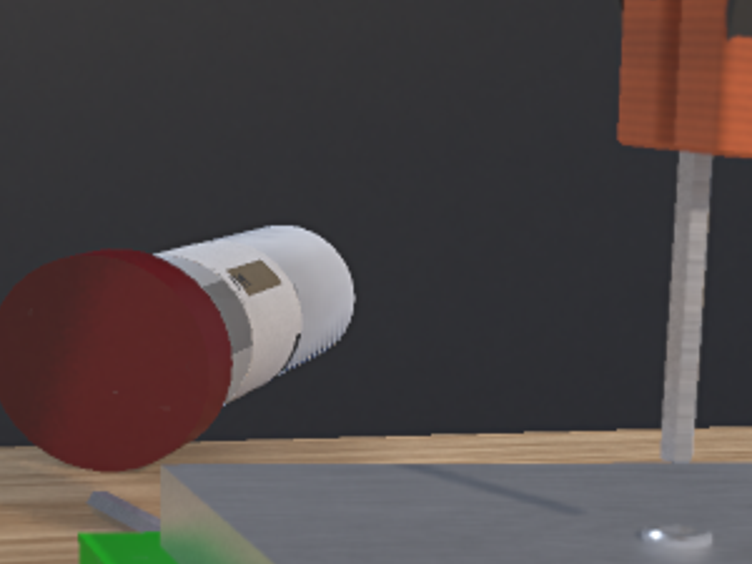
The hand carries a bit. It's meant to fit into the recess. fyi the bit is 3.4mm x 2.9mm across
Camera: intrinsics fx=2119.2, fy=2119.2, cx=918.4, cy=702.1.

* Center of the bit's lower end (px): [676, 459]
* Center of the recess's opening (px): [678, 529]
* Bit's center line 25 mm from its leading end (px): [693, 194]
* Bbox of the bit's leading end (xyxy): [660, 457, 691, 462]
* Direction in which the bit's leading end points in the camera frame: [-0.10, 0.96, 0.27]
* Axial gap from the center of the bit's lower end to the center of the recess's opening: 7 mm
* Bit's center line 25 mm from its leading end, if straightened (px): [693, 194]
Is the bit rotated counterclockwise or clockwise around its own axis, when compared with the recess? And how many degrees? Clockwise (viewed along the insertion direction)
Hard to tell from this view: somewhere between 14° clockwise and 19° counterclockwise. A closer look or another angle would help.
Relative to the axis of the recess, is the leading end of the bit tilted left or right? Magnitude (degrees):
0°
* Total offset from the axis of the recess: 1 mm
